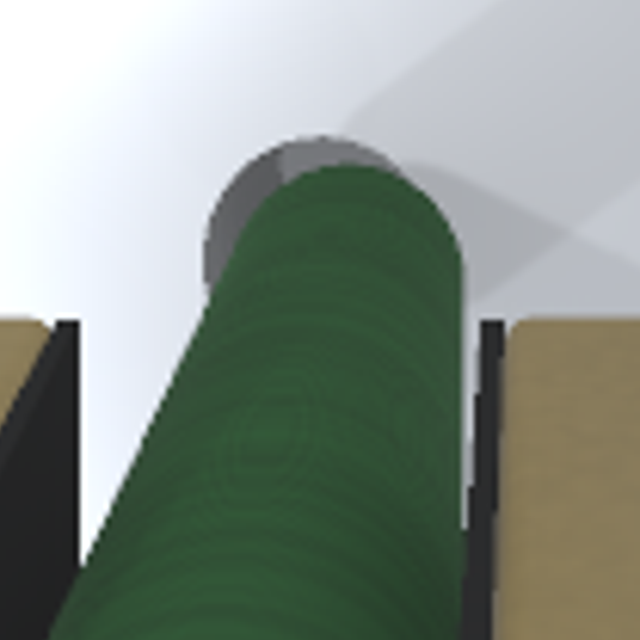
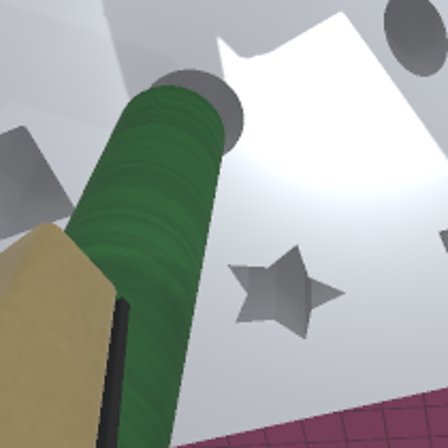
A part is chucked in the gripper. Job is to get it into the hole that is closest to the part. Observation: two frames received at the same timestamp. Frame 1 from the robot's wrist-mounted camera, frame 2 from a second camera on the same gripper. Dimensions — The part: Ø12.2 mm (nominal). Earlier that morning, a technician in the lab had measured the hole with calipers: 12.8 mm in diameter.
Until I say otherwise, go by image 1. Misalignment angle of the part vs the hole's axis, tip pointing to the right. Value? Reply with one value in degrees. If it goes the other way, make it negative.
-2
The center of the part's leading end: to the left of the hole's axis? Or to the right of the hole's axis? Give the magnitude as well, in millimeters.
2.2 mm right
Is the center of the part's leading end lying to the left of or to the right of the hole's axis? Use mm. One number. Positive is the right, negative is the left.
2.2
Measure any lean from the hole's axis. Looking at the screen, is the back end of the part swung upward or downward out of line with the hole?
downward
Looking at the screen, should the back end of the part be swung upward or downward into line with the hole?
upward
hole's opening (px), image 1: (319, 257)
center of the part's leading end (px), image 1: (346, 287)
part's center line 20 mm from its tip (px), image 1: (322, 392)
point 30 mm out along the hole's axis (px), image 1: (252, 383)
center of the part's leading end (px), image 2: (170, 135)
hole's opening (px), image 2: (191, 117)
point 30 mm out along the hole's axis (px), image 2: (150, 265)
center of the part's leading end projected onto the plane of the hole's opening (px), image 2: (180, 104)
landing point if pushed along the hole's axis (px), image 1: (359, 258)
